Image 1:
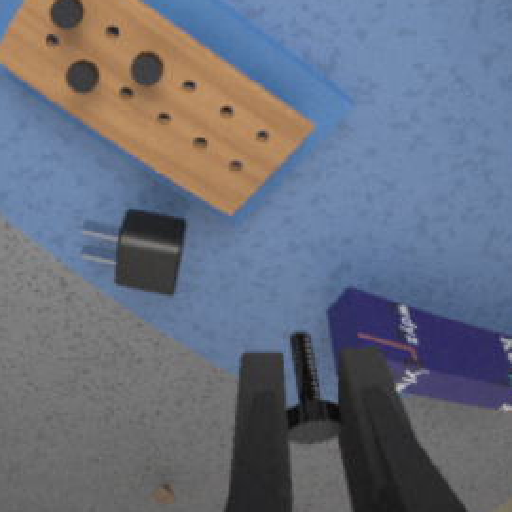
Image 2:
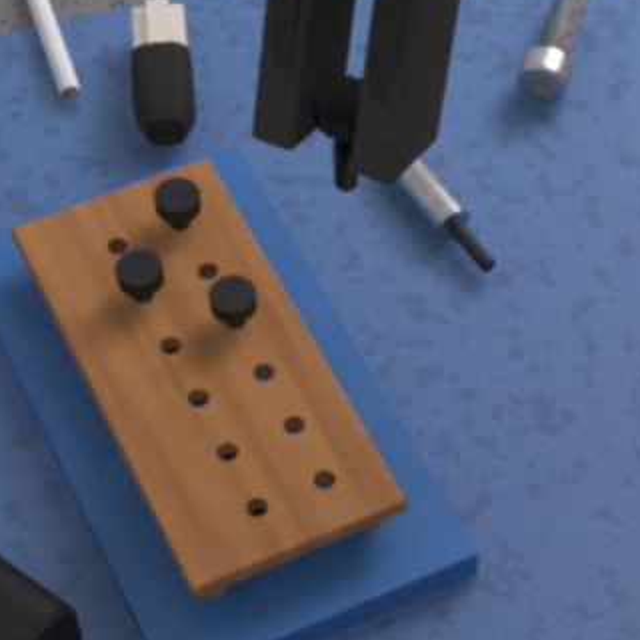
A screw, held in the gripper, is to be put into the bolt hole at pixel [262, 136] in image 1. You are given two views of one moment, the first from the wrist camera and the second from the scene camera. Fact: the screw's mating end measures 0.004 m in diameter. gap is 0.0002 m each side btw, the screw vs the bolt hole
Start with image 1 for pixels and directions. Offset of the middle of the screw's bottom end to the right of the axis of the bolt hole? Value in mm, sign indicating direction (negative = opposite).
6
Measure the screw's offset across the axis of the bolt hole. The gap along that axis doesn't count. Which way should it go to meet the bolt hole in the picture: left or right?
Left
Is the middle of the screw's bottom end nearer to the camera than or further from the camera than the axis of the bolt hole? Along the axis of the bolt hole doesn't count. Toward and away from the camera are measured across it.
Nearer
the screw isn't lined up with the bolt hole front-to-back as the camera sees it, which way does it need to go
back, away from the camera
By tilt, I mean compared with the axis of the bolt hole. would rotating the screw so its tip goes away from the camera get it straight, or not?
yes
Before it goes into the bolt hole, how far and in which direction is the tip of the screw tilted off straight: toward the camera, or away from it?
4° toward the camera
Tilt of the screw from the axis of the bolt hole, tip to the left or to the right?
Left
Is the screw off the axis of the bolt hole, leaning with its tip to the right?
No
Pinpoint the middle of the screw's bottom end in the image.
x=299, y=336
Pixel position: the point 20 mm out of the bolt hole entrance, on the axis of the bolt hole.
x=264, y=170
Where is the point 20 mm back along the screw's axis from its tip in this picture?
x=314, y=429
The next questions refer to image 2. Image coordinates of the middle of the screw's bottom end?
x=346, y=182
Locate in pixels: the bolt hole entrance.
x=324, y=479
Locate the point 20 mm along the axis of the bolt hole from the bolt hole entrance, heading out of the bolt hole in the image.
x=320, y=421
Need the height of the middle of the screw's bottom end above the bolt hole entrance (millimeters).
85 mm
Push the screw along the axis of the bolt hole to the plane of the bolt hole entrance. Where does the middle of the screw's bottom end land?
x=359, y=473
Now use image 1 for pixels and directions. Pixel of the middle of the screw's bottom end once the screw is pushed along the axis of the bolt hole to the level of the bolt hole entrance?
x=279, y=124
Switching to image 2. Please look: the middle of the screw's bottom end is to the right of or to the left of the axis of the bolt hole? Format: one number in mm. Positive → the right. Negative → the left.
7
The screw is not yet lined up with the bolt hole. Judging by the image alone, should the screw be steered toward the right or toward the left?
Toward the left
